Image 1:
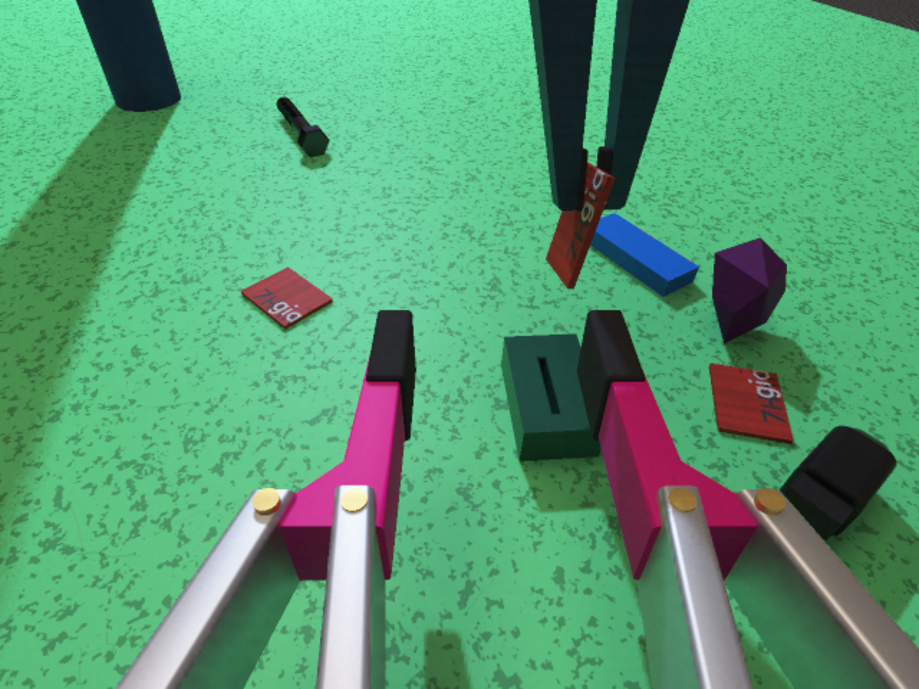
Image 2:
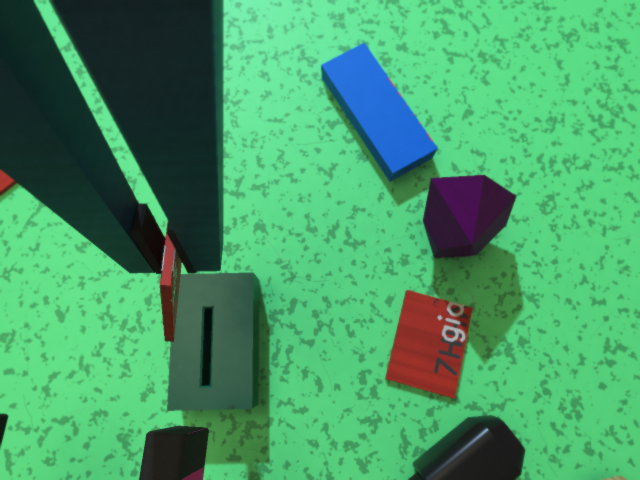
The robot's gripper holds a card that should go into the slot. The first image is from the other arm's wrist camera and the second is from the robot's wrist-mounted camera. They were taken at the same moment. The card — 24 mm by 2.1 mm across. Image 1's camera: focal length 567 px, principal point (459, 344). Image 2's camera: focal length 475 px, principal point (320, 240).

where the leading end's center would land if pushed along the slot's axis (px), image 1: (543, 359)
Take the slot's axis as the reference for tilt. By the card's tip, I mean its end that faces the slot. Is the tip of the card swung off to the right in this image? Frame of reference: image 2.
No.
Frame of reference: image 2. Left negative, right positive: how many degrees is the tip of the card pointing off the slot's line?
-14°
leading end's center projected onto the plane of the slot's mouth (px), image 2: (208, 310)
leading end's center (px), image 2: (174, 295)
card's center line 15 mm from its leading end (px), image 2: (173, 269)
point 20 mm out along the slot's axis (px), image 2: (189, 344)
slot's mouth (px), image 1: (549, 384)
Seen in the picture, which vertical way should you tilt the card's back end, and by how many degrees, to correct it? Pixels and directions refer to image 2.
Down, 16°
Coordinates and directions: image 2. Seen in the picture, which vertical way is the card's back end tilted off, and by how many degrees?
Up, 16°
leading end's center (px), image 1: (558, 273)
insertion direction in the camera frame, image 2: [0.01, 0.24, 0.97]
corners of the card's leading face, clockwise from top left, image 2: (174, 253), (182, 254), (173, 342), (164, 341)
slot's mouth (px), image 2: (206, 346)
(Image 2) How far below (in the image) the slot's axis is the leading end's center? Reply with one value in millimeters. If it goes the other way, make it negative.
-11.5
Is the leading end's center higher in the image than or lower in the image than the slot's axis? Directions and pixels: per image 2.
higher
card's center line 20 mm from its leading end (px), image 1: (581, 209)
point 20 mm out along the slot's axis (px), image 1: (557, 340)
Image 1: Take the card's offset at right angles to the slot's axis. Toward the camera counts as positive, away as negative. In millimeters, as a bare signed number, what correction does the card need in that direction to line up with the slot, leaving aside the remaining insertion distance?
10.9
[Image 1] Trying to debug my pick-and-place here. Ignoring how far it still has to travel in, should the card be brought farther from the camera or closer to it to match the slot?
Closer
